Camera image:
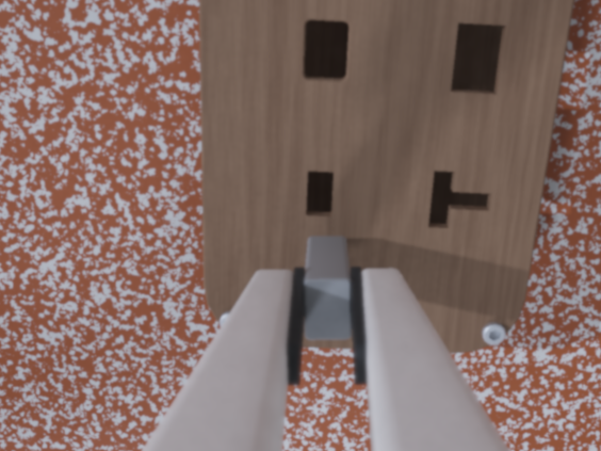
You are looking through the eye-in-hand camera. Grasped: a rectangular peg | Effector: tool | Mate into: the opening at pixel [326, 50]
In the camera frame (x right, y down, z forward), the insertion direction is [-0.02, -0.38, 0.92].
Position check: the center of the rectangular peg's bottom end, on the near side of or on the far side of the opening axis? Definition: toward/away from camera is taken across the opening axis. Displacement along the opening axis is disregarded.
far side
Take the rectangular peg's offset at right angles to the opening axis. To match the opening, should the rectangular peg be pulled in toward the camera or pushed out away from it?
Pulled in
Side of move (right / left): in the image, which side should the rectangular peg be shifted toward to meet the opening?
Left
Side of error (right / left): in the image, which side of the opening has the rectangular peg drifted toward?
Right
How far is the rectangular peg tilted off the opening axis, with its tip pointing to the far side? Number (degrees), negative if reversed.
8
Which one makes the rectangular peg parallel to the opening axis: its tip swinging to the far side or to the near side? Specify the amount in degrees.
near side, 8°
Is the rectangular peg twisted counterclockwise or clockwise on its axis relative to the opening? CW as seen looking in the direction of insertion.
counterclockwise
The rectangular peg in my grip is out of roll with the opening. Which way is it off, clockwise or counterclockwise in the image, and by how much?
Counterclockwise, by 4°.
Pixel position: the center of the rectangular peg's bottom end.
(327, 260)
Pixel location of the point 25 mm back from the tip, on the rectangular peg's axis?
(327, 303)
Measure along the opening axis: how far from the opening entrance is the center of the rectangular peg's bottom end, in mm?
Unclear when looking along the axis: probably 0 to 8 mm. A look from the side would help.
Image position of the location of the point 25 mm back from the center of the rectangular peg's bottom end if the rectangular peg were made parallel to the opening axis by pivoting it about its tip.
(326, 325)
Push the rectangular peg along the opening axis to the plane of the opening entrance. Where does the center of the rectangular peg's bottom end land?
(327, 250)
